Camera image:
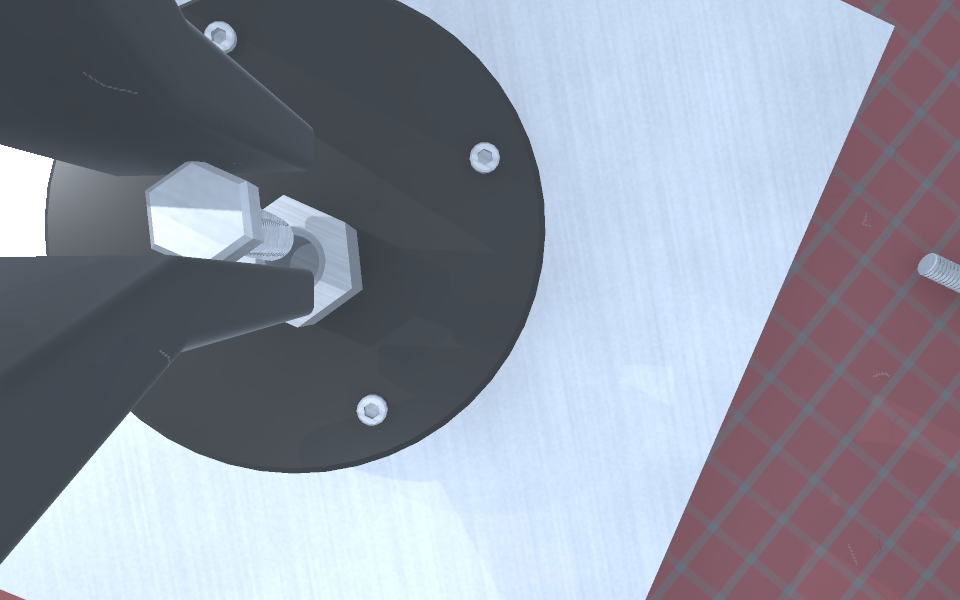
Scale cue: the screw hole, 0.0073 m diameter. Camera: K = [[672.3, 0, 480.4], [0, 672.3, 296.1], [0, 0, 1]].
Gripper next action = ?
Move the held screw 1.8 mm right and 2.8 mm down in the image. Then slide it straight in.
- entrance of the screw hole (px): [290, 261]
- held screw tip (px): [271, 238]
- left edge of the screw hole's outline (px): [263, 261]
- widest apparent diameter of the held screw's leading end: 44 px
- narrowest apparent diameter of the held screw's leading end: 44 px
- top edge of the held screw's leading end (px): [271, 216]
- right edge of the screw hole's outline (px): [317, 261]
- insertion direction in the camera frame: [-0.05, 0.00, 1.00]
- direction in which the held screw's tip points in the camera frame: [-0.05, 0.00, 1.00]

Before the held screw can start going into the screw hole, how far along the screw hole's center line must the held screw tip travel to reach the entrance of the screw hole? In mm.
Can't tell exactly from nearly end-on: probably 0 to 10 mm. A side view would help.
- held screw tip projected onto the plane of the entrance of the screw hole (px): [277, 240]
